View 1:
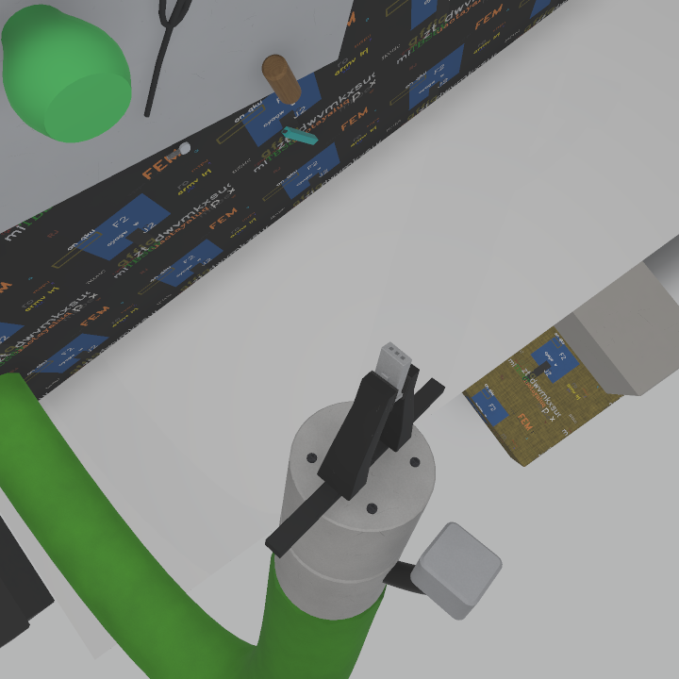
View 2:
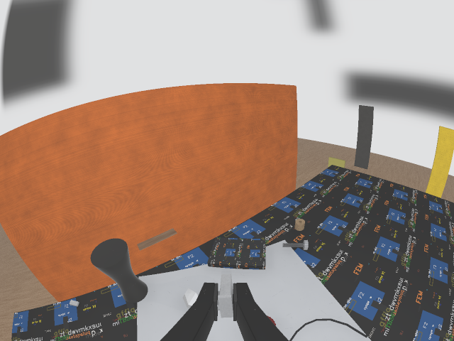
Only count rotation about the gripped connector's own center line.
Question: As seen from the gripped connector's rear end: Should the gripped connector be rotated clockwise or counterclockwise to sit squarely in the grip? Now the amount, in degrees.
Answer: Clockwise, 5°
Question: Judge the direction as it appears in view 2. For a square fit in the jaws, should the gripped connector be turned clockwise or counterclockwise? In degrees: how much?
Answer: Clockwise, 5°
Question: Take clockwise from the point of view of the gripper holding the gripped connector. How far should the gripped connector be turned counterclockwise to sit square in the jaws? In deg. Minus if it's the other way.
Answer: -5
